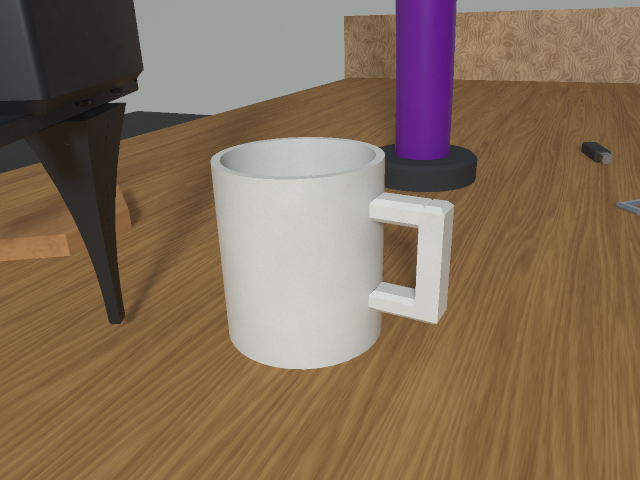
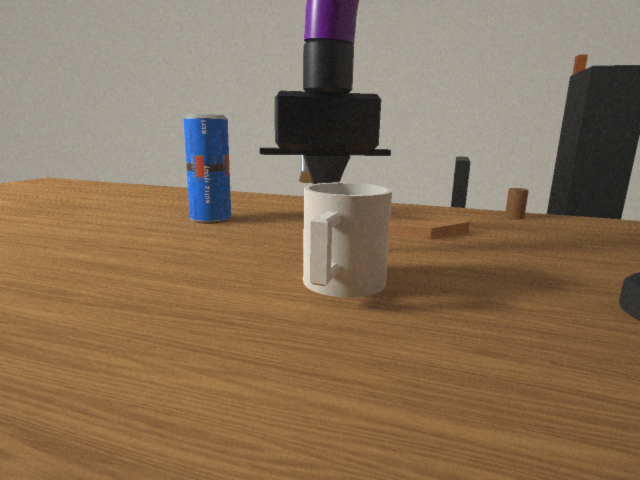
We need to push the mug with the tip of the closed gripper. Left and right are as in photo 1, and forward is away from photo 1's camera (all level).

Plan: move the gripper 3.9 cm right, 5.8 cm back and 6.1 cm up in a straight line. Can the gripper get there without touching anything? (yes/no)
yes
